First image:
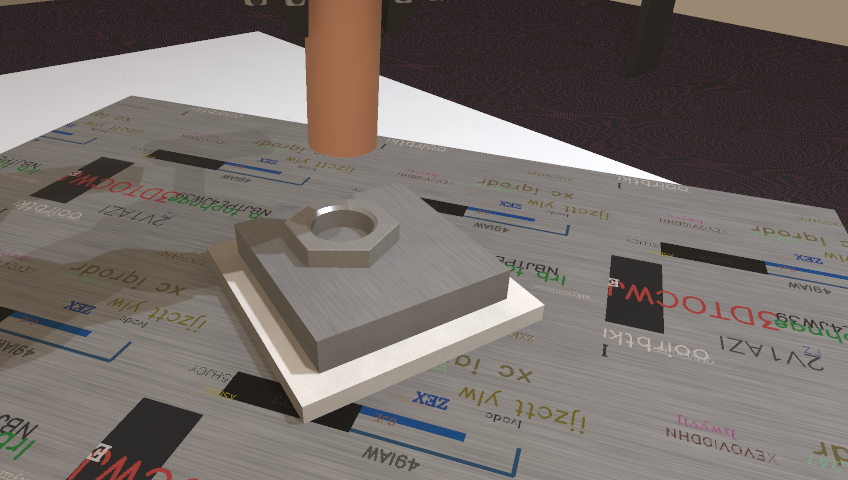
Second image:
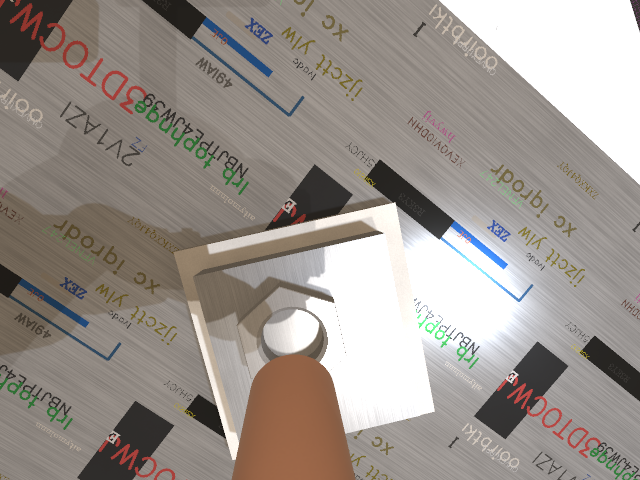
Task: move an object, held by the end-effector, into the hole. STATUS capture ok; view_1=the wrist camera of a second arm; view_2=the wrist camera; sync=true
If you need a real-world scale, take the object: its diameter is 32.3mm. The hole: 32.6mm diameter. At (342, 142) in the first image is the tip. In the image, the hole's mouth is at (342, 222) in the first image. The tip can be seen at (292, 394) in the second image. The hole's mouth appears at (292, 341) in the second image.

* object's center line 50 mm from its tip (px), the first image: (342, 35)
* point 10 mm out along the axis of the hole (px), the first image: (341, 205)
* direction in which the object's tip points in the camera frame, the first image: [-0.08, 0.84, 0.53]
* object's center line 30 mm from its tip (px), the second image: (293, 454)
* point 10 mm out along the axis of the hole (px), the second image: (291, 349)
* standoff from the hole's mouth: 44.7 mm
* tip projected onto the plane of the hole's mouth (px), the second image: (295, 344)
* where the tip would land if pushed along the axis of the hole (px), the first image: (345, 223)

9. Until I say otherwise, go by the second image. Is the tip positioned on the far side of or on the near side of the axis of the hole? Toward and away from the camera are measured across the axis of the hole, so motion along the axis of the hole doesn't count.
far side

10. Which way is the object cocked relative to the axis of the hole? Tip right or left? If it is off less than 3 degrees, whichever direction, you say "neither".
neither

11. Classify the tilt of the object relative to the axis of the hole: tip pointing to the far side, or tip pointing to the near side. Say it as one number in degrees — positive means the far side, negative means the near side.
-0.7

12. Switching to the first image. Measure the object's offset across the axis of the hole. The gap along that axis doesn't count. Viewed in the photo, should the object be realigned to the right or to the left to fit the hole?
Left

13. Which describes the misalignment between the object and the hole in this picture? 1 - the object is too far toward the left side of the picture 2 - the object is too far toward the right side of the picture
2
